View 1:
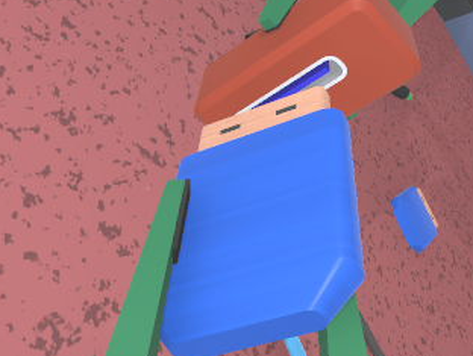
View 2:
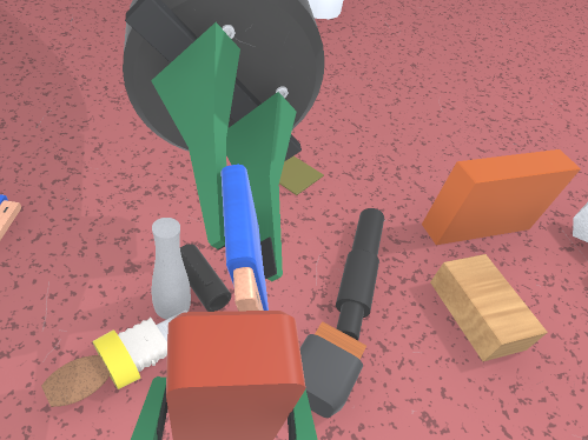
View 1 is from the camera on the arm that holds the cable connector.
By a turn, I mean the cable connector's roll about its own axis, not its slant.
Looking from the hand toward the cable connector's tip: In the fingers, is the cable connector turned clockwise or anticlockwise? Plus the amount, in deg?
Anticlockwise, 30.2 degrees
